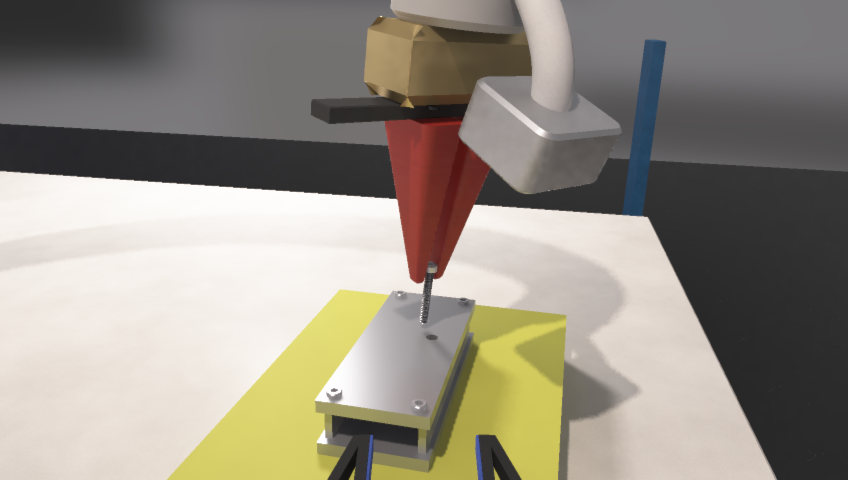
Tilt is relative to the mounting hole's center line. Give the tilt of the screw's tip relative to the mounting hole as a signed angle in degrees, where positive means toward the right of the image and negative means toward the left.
-5°

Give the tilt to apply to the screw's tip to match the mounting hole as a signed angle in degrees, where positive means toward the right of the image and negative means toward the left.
+5°

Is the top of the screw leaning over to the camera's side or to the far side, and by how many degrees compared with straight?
To the camera's side, 4 degrees.

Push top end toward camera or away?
away

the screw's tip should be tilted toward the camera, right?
yes

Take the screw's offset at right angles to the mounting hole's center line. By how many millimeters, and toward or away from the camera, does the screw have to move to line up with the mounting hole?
9 mm toward the camera.

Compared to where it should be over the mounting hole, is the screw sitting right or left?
left
